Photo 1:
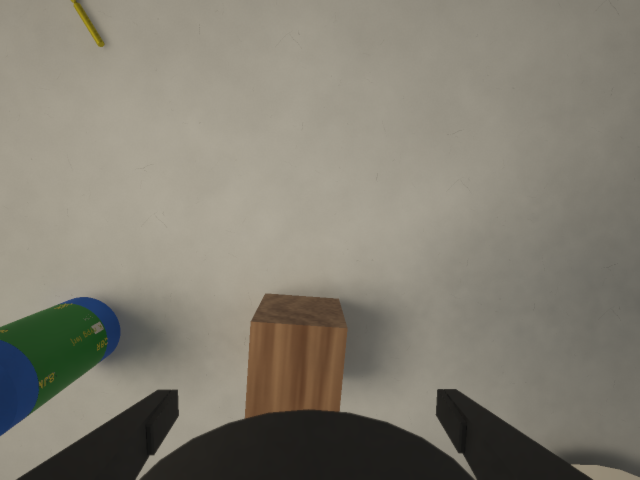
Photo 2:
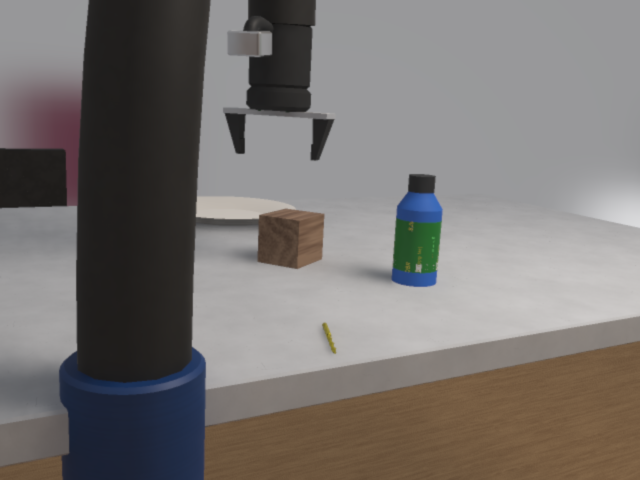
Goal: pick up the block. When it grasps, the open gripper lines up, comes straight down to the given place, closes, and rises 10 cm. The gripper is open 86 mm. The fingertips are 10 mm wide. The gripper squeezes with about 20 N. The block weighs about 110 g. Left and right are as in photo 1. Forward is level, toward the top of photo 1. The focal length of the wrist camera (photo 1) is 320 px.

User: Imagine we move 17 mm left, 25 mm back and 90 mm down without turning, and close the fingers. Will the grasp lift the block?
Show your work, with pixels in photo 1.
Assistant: Open fingertips: (212, 351) and (351, 351)
Their height above the table: 33 mm
Way in: clear.
The fingers overlap it by 22 mm from their tips.
Width at the pads: 52 mm
Once gripped, the pads press on it head-on.
Weight: about 110 g
Center of mass: (297, 354), 5 mm horizontally from the middle of where it's gripped
The pads can hold that.
Answer: Yes

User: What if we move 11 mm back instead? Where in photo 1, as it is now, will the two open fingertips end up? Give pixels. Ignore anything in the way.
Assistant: (180, 432) and (434, 431)

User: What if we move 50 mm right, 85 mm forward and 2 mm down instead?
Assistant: (330, 141) and (598, 147)

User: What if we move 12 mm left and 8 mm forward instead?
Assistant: (140, 379) and (401, 379)

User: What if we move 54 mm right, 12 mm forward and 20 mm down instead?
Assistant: (336, 339) and (550, 340)
